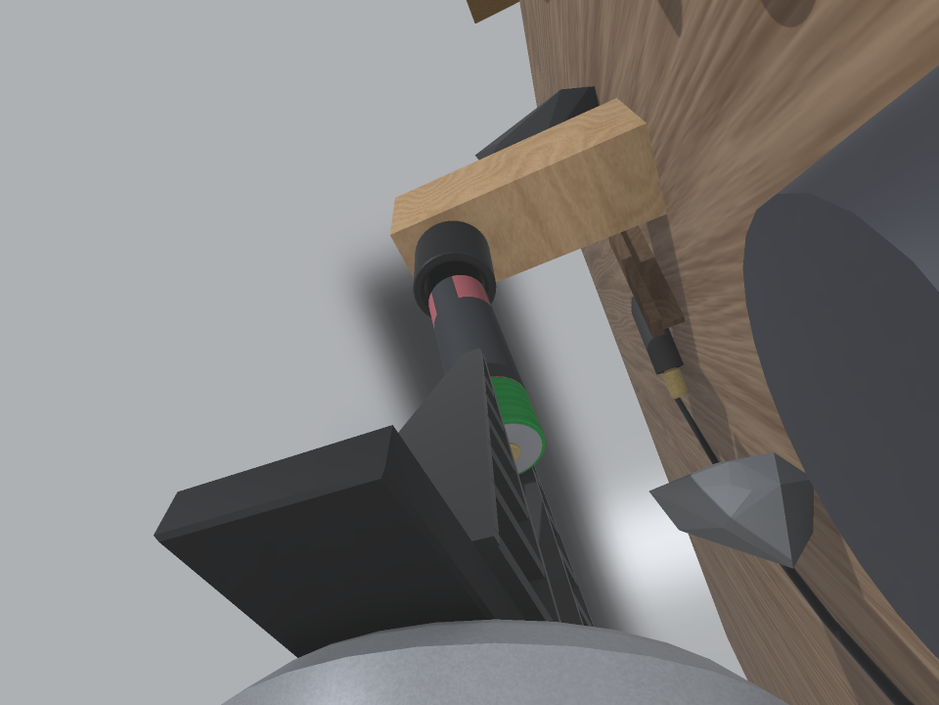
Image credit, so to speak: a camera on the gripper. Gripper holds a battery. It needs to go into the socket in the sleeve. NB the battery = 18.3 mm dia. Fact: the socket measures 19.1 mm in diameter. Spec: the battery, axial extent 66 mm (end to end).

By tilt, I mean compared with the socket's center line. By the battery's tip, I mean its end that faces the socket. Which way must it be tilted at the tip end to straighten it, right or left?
right

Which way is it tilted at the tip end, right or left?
left

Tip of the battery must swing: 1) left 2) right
2

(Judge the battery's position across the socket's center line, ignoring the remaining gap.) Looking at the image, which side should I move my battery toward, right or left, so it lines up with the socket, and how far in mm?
Left, 1 mm

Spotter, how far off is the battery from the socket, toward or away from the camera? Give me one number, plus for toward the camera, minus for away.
-2 mm
